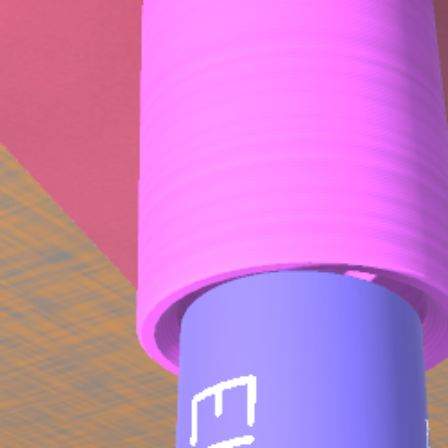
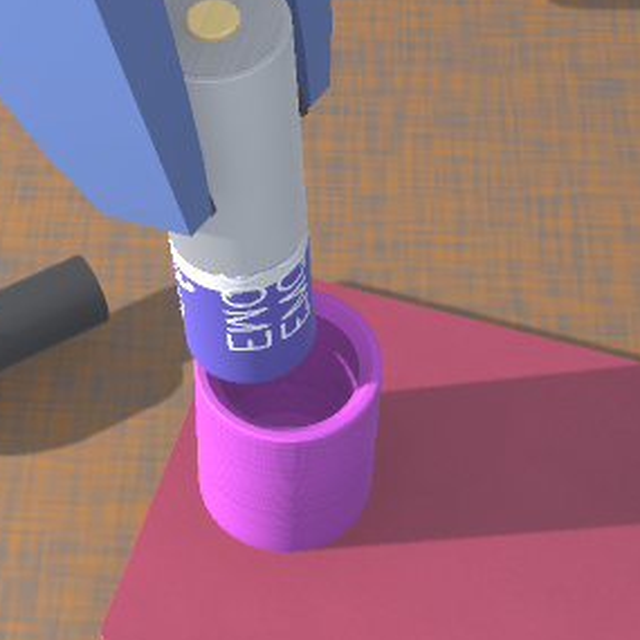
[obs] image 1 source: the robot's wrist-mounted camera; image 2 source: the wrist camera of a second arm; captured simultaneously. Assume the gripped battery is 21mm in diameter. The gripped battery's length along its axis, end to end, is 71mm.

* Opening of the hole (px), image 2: (288, 360)
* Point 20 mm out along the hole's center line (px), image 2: (290, 287)
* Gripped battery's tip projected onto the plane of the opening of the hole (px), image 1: (299, 300)
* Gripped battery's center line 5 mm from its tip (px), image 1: (301, 380)
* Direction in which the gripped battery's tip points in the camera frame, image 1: [0.04, -0.76, 0.65]
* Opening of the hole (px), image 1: (302, 335)
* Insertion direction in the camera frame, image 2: [0.01, 0.62, 0.78]

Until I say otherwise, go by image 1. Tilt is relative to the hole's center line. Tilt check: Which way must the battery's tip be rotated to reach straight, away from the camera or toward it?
The tip must be rotated 4° toward the camera.

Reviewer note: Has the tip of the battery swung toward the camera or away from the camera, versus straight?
The tip has swung 4° away from the camera.
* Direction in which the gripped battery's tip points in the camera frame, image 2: [0.09, 0.63, 0.77]
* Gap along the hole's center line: 3 mm

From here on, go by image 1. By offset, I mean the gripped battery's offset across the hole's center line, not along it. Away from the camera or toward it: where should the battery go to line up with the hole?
Away from it

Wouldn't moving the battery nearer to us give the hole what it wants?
No
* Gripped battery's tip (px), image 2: (250, 330)
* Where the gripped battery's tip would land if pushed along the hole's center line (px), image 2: (250, 339)
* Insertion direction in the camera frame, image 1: [0.01, -0.80, 0.60]
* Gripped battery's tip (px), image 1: (300, 328)
